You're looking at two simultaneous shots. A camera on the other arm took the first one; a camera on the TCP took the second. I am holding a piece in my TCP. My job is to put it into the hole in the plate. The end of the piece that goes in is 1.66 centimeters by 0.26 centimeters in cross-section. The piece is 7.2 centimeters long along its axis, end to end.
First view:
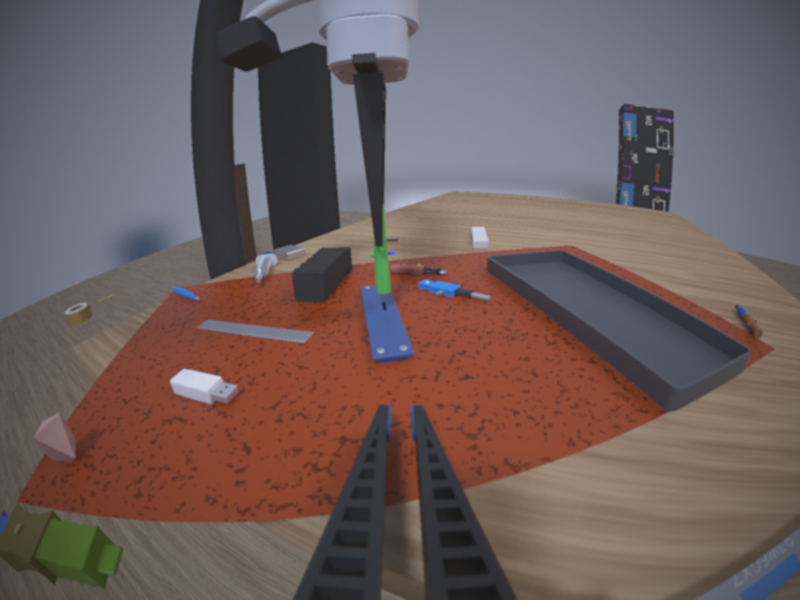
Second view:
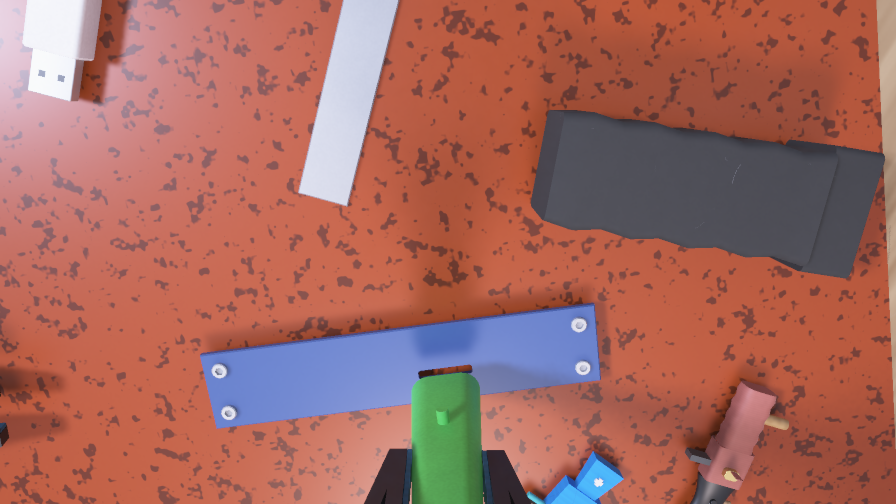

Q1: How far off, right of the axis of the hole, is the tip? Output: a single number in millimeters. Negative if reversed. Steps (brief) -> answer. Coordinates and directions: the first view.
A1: Tip at [383, 296], hole at [384, 306]
Gap along the axis ≈ 8.2 mm
Pushed straight in, it lands at [384, 306]
Its miss has a component of 0.0 px left
Scale that way ≈ 1.27 px/mm
Offset = 0.0 / 1.27 = 0.0 mm
Answer: 0.0
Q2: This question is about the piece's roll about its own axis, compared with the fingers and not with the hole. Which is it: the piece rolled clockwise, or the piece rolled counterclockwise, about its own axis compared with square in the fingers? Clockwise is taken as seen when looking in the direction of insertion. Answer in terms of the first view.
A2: counterclockwise
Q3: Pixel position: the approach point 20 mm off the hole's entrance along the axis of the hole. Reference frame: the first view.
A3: [382, 282]
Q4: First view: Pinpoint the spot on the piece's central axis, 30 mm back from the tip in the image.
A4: [381, 259]
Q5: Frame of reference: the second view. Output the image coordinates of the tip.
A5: [445, 383]
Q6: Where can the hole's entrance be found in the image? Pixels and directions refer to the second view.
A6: [445, 372]
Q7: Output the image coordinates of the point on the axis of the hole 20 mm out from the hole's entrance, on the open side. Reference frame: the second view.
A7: [445, 400]
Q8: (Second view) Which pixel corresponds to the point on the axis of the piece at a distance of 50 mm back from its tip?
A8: [447, 474]
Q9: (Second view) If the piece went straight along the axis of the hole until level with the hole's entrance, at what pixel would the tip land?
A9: [445, 372]
